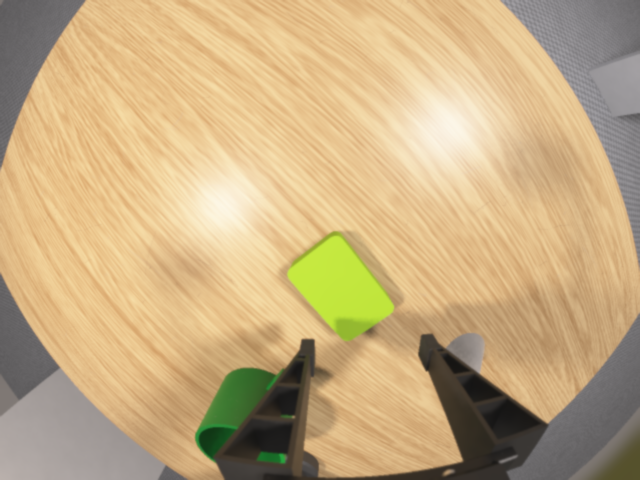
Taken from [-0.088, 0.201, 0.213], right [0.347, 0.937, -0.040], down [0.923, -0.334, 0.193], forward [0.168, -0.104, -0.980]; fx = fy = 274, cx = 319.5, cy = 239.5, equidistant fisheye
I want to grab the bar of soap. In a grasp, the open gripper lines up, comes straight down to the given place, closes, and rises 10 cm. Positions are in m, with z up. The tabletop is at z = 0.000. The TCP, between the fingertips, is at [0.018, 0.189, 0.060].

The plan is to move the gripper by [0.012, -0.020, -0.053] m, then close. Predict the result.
A finger catches its edge, and pushes it aside.

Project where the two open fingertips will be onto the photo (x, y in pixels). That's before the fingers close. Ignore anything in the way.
[301, 332] and [382, 331]
